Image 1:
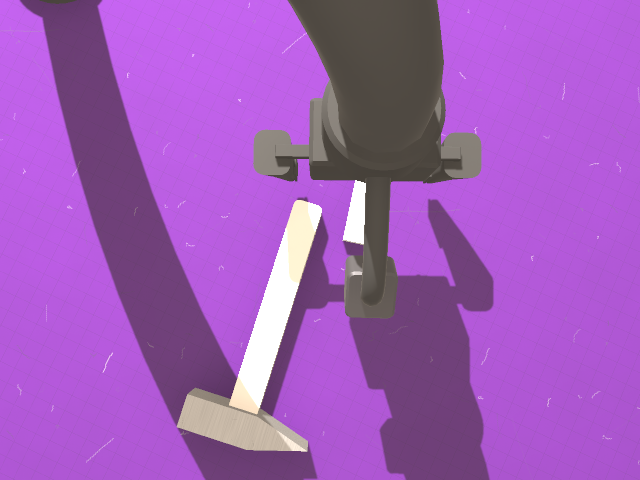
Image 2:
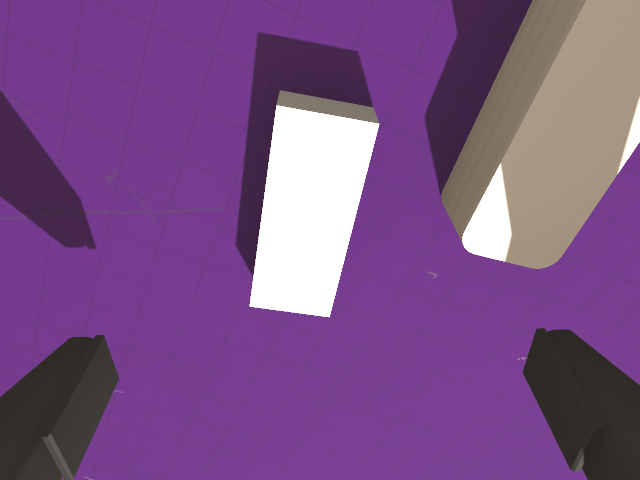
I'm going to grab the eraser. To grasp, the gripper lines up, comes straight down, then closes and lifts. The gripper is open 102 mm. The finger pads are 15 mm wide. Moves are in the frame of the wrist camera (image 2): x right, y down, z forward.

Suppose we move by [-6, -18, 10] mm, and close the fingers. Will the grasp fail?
No.

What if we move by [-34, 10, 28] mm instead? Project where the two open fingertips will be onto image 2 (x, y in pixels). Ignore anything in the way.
[42, 366] and [376, 360]
